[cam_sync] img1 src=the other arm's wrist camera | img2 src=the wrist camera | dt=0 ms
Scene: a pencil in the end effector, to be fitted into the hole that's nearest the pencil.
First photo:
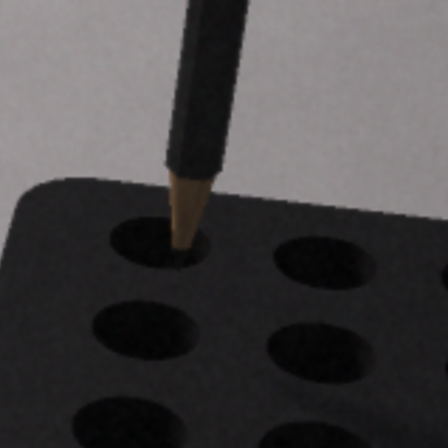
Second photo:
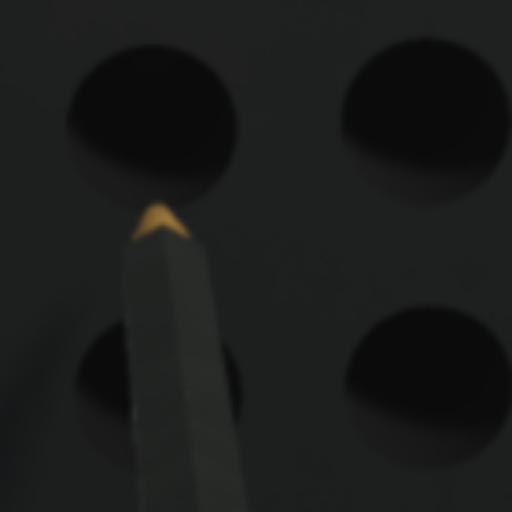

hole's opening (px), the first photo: [145, 329]
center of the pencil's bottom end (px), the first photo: [178, 269]
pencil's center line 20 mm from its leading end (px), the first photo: [198, 133]
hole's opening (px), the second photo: [151, 129]
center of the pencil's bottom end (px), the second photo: [155, 203]
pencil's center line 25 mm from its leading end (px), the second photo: [169, 317]
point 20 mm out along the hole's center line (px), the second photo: [161, 207]
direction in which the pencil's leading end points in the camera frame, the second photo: [0.00, -0.10, 0.99]
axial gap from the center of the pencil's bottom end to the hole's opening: 10.0 mm
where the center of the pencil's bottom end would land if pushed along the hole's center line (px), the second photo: [150, 164]
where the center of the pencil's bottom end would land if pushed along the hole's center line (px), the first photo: [168, 333]

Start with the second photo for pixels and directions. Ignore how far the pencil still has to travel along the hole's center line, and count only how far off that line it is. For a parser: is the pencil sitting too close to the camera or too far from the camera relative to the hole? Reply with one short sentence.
It is too far from the camera.

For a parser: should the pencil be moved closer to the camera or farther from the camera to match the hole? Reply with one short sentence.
It should be moved closer to the camera.

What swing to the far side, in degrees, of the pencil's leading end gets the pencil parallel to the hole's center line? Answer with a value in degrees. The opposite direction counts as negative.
0

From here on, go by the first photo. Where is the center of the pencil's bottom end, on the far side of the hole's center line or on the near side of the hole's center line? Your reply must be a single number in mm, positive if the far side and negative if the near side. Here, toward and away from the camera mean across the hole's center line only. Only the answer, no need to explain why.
-0.2
